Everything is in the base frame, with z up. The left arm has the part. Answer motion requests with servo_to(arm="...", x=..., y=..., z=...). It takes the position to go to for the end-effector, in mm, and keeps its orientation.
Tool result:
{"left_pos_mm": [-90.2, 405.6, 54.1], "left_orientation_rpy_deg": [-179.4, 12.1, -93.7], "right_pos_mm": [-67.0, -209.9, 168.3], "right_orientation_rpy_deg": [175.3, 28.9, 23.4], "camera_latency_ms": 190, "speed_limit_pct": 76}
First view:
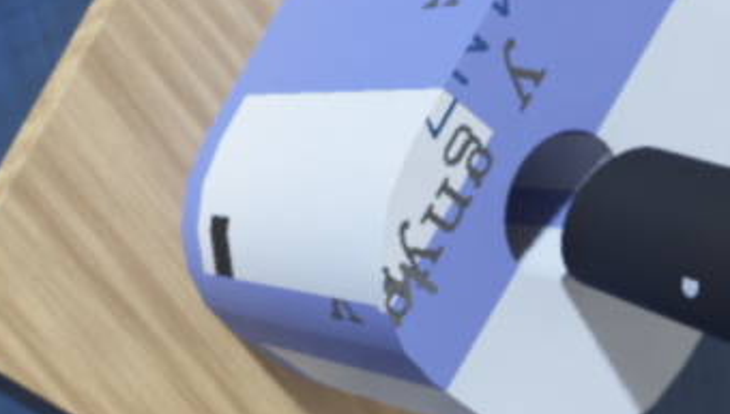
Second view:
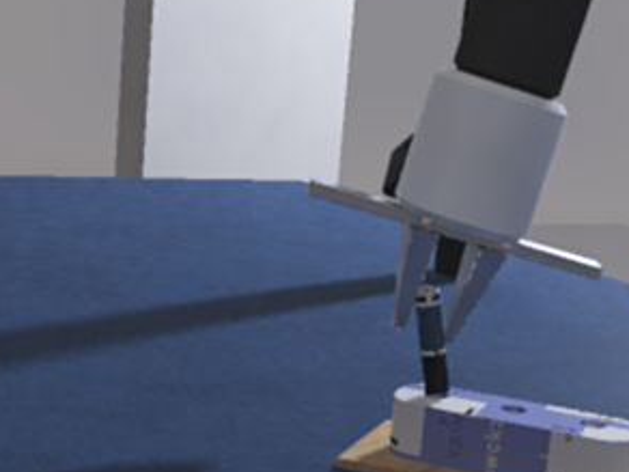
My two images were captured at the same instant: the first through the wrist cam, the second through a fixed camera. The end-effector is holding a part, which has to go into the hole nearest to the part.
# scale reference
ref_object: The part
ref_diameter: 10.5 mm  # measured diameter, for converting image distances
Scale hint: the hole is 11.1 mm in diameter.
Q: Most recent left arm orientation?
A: [-179.4, 12.1, -93.7]
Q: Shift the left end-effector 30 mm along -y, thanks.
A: servo_to(arm="left", x=-90.2, y=375.6, z=54.1)
